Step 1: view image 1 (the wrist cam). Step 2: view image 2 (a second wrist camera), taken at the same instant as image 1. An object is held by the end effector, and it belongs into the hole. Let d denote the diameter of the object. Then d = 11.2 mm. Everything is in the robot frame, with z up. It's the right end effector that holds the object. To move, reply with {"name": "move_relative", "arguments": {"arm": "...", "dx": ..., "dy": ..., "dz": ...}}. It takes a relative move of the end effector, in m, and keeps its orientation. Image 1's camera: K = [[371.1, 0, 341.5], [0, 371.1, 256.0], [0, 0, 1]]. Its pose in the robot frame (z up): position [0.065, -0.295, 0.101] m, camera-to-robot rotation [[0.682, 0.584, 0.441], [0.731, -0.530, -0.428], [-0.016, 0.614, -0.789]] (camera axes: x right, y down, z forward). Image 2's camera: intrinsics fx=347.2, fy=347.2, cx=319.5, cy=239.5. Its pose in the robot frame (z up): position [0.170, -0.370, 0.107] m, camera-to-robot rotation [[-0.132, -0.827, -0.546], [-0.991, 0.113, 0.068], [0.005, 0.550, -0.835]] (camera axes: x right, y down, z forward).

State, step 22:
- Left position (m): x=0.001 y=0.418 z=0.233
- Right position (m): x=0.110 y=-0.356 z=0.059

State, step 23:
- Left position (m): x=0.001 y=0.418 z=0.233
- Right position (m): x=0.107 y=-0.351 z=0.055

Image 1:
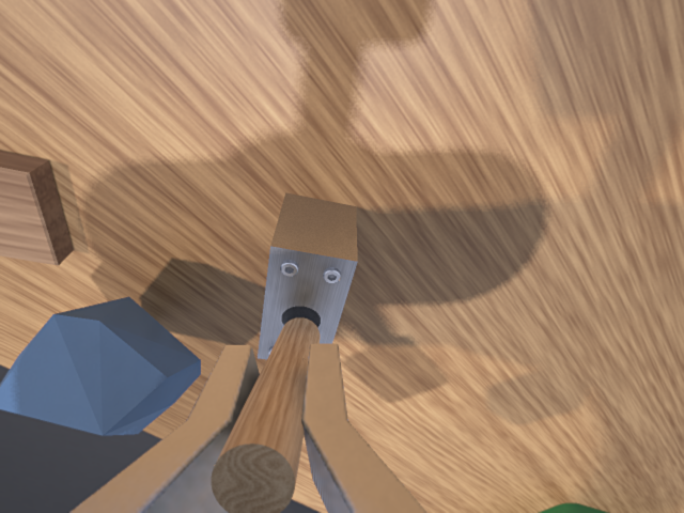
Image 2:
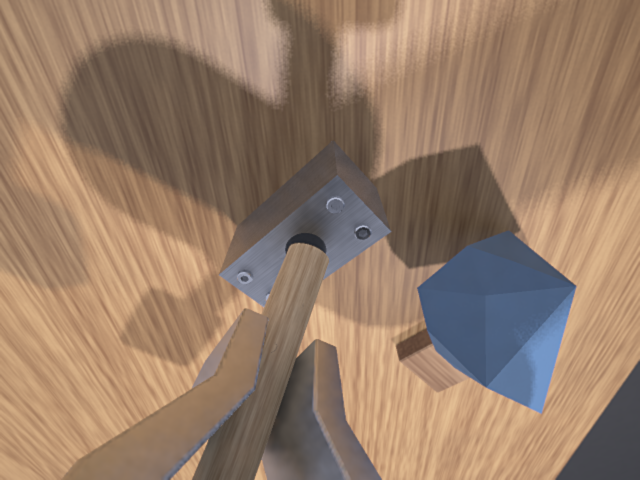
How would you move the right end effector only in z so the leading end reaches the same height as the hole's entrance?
{"name": "move_relative", "arguments": {"arm": "right", "dx": 0.000, "dy": 0.000, "dz": -0.005}}
